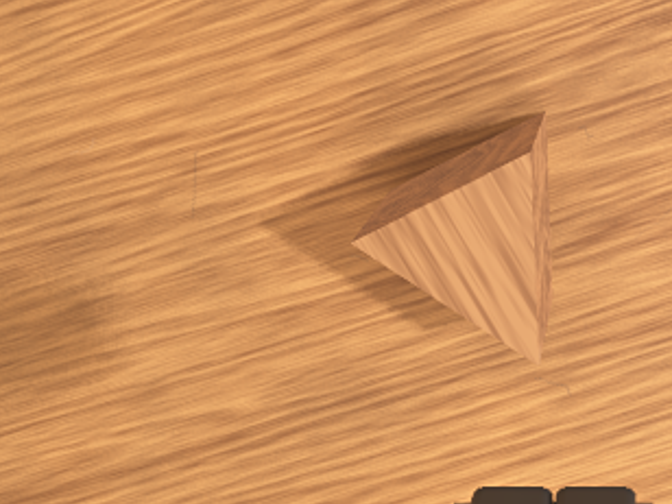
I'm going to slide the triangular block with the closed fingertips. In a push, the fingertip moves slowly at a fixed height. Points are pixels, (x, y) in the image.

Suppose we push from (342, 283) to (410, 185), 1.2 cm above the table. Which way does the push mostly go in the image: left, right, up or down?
up

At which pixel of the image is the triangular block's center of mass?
(486, 226)

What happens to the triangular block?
It slides, and turns clockwise by about 40° (seen from above).
